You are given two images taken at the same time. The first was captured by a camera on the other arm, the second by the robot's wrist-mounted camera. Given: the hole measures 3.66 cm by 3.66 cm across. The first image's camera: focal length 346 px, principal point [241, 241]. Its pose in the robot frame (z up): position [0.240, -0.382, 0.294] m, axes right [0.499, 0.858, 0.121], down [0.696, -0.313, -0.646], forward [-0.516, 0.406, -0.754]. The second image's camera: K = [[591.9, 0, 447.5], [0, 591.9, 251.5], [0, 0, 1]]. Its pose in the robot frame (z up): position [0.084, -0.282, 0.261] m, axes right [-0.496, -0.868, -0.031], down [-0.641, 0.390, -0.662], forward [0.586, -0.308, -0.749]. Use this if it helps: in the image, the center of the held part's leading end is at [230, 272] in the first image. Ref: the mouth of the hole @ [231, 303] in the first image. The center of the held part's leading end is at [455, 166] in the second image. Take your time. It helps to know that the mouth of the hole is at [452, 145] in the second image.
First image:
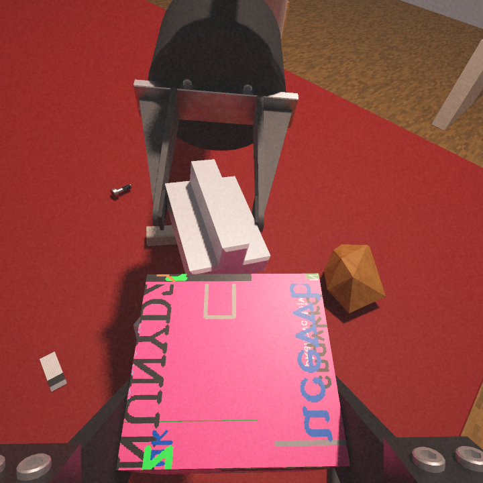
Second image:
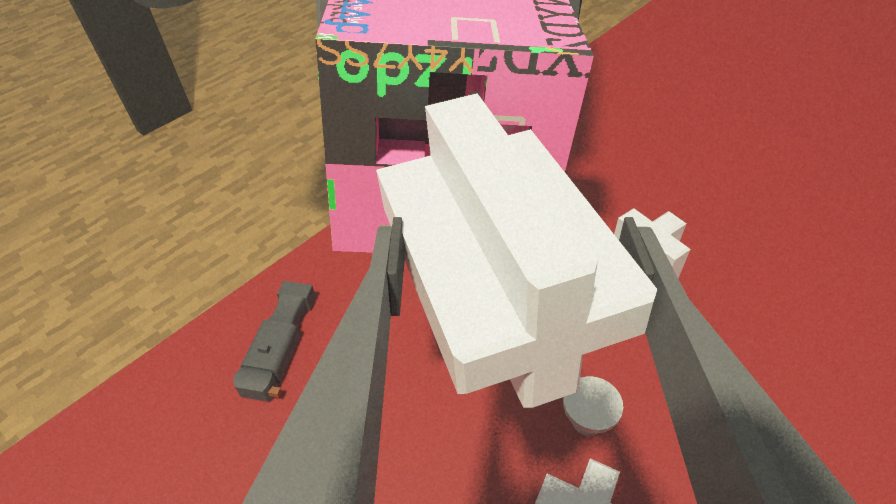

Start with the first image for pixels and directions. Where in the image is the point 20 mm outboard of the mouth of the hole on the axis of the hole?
[231, 261]
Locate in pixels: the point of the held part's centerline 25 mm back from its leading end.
[214, 227]
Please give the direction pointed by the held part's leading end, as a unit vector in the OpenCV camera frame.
[0.32, 0.78, -0.54]
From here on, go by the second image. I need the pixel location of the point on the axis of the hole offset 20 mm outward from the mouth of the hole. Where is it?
[454, 196]
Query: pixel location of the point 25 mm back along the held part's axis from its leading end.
[497, 240]
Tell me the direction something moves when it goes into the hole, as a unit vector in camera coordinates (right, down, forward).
[-0.02, -0.68, 0.73]
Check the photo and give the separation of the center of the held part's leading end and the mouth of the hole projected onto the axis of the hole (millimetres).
13 mm
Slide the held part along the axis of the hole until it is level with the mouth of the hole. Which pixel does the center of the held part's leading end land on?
[453, 135]
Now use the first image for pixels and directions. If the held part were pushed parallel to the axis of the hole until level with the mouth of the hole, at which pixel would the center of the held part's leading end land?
[230, 300]
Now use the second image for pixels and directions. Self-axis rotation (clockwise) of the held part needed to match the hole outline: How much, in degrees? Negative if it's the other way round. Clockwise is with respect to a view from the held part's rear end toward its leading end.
8.8
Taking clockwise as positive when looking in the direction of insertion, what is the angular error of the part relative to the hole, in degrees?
-8.8°
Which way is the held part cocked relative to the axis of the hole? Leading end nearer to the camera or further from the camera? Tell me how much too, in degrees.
nearer, 2.2 degrees
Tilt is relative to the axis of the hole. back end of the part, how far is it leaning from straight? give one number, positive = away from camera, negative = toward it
+2.2°
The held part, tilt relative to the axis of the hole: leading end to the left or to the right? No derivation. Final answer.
left
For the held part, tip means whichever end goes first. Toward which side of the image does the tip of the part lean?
Left
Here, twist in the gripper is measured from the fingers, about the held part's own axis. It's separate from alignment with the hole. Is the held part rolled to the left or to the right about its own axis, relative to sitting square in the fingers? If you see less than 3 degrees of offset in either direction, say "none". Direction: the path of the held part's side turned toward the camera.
left
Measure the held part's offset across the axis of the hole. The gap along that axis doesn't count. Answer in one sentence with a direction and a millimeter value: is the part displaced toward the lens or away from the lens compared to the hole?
It is displaced 3 mm toward the lens.
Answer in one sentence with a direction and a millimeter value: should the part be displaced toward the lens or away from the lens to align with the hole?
It should be displaced 3 mm away from the lens.
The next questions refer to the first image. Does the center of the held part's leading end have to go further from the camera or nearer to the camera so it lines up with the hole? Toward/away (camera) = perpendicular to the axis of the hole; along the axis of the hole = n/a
further
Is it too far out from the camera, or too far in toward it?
Too far in toward the camera, 3 mm.
